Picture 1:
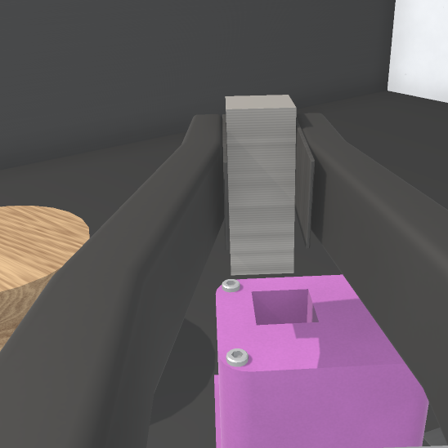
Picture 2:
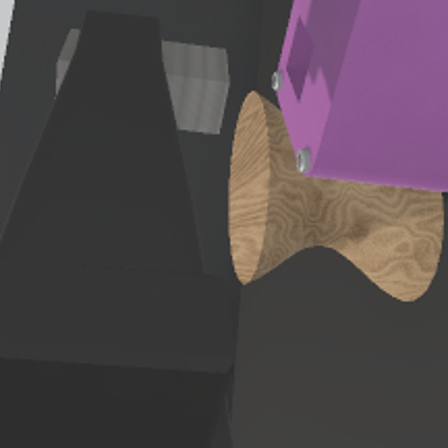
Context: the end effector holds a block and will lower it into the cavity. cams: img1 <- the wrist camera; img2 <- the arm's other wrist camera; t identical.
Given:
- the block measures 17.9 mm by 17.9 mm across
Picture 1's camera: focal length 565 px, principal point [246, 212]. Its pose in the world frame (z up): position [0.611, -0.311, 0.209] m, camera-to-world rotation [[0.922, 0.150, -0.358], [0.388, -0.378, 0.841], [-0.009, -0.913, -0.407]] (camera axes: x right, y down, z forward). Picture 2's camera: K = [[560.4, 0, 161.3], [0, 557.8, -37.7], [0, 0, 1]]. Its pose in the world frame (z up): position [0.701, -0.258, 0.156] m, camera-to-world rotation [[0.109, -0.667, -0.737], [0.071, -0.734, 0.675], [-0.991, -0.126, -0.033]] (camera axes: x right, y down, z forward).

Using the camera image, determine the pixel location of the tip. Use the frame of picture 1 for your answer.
[260, 260]
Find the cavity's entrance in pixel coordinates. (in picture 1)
[283, 306]
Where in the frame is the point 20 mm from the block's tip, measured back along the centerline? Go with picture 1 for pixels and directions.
[259, 197]
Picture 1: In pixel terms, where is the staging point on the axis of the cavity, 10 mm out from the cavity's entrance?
[284, 280]
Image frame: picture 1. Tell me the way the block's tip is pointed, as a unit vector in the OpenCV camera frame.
[0.02, 0.93, 0.38]
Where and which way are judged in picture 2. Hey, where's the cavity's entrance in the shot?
[298, 58]
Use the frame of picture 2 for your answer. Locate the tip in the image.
[222, 90]
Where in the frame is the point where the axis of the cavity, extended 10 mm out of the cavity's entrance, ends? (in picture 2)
[266, 54]
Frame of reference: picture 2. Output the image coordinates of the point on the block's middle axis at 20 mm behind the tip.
[155, 81]
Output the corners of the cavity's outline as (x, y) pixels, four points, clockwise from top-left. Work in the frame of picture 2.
[298, 14], [314, 45], [298, 104], [285, 68]
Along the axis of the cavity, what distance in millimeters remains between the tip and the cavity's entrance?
23 mm
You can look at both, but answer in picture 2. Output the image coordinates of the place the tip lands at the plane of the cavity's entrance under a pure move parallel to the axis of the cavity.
[299, 99]
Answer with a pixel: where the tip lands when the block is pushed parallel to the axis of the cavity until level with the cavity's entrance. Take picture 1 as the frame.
[260, 324]
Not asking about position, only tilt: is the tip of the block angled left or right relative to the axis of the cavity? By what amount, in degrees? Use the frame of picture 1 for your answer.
0.6 deg right
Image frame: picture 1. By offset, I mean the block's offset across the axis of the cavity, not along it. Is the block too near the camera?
Yes
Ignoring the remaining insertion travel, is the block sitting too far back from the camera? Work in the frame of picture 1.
No.
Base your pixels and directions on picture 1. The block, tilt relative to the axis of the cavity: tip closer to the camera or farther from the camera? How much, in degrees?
1.9 deg closer
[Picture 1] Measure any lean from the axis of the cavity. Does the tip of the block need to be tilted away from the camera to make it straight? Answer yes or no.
yes
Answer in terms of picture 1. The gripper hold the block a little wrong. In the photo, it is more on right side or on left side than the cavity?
Left side
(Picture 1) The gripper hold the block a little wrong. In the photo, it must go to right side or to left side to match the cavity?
Right side
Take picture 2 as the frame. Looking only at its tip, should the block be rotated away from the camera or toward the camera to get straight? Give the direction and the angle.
Away from the camera, 1.9°
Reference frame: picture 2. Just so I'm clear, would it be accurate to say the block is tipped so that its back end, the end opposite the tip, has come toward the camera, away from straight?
No
